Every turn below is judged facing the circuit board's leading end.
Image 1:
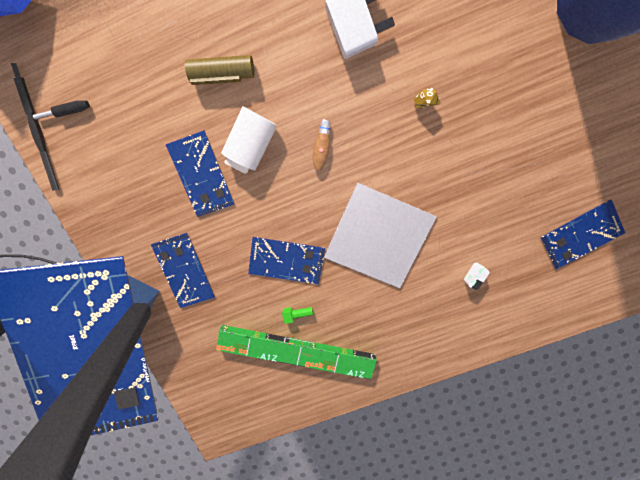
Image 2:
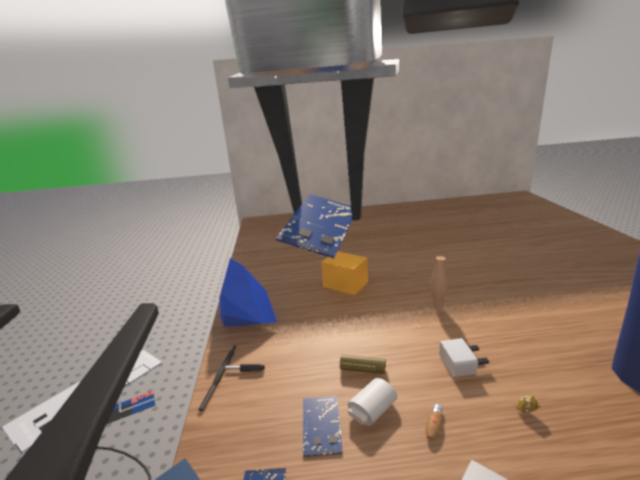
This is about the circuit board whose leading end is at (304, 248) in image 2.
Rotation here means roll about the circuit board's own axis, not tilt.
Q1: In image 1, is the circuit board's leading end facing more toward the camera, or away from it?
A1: away

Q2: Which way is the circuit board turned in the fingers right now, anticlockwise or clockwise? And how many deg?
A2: 16.4° clockwise

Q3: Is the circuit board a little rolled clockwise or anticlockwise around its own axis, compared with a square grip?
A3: clockwise
